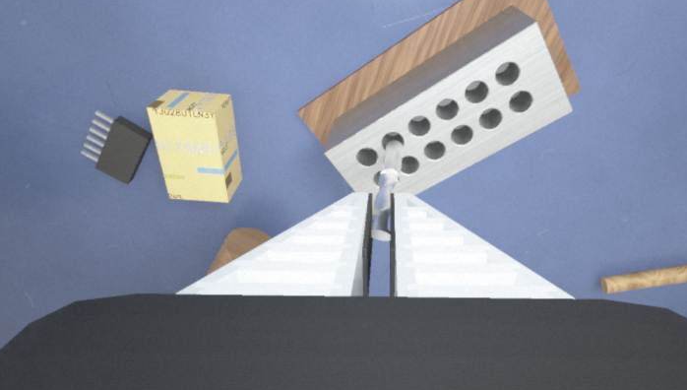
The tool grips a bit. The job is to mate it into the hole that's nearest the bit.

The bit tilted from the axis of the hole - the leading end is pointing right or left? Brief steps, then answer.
Leading end at (394, 147)
50 mm back along its center line: (384, 209)
If it were straight, that would be at (396, 220)
The difference has a component of 11.5 px left
At about 3.37 px/mm, that's 11.5 / 3.37 = 3.4 mm
Its back end leans asin(3.4 / 50) = 4° that way, so its leading end points right
So: Right
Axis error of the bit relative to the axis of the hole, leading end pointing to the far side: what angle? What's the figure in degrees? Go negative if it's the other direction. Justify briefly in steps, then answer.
If it were straight, the bit would be seen about 25° from end-on
It's seen about 21° from end-on
Its back end leans 25 - 21 = 4° to the near side, so its leading end points to the far side
So: +4
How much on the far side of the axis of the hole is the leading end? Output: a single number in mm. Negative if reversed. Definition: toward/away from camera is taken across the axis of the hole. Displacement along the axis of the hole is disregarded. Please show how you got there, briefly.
Leading end at (394, 147), hole at (392, 142)
Gap along the axis ≈ 0.4 mm
Pushed straight in, it lands at (394, 147)
Its miss has a component of 4.8 px to the far side
Scale that way ≈ 2.33 px/mm
Offset = 4.8 / 2.33 = 2.1 mm
So: +2.1
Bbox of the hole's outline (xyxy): [382, 132, 403, 152]
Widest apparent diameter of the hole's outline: 21 px
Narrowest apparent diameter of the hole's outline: 19 px
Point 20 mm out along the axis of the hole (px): (393, 166)
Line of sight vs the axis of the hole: 25°
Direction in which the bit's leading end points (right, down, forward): [0.08, -0.51, 0.86]
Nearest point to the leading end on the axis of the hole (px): (392, 143)
